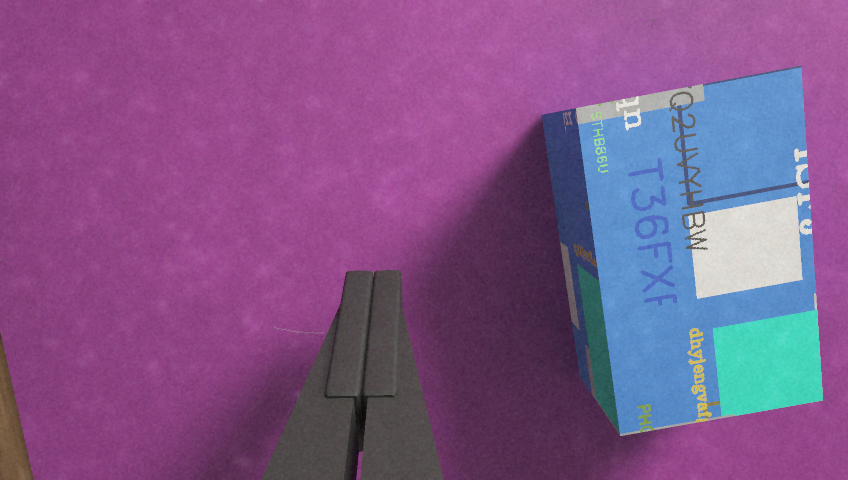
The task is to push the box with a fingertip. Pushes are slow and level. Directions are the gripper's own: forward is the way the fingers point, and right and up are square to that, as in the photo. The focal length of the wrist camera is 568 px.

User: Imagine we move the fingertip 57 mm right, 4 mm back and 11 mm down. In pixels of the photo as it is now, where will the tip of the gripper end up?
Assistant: [628, 342]

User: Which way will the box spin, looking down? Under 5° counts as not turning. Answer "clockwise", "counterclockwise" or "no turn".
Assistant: counterclockwise

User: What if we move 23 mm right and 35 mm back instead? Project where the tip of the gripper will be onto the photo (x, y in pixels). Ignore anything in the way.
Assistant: [499, 421]
